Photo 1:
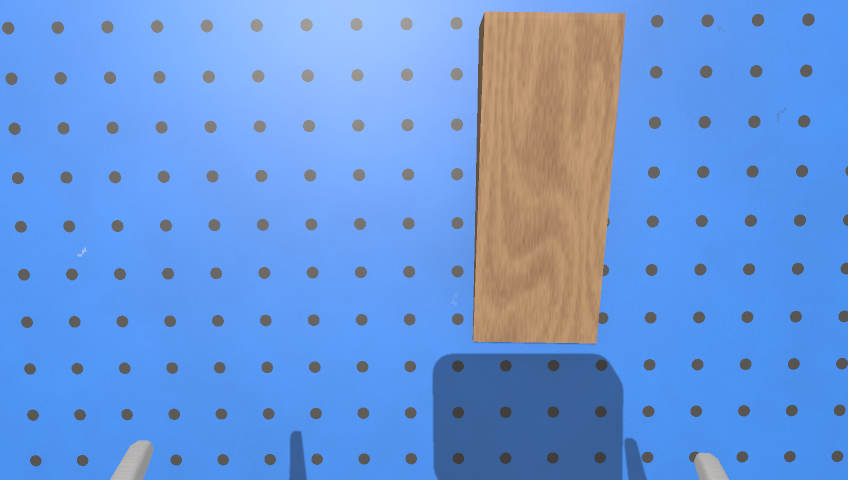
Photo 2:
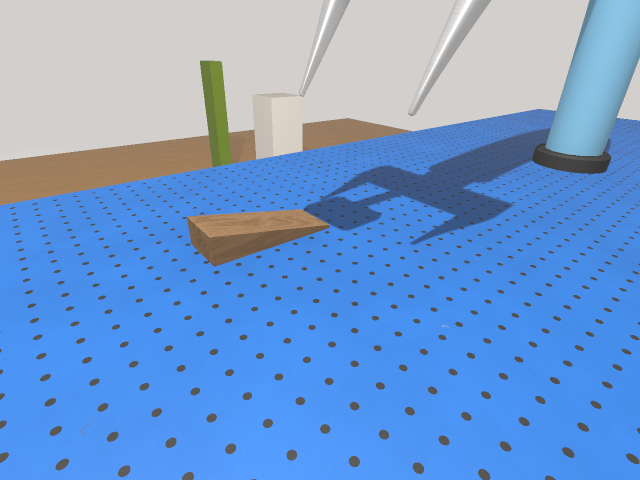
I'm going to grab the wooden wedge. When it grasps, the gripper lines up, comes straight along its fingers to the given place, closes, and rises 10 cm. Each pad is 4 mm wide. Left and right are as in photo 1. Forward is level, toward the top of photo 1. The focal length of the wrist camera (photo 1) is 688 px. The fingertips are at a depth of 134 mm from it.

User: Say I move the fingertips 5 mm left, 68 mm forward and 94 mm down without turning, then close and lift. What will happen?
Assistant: A finger hits the wooden wedge on the way in.

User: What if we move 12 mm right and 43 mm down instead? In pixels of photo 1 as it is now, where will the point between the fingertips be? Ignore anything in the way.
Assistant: [471, 383]

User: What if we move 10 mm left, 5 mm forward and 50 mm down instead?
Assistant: [388, 358]
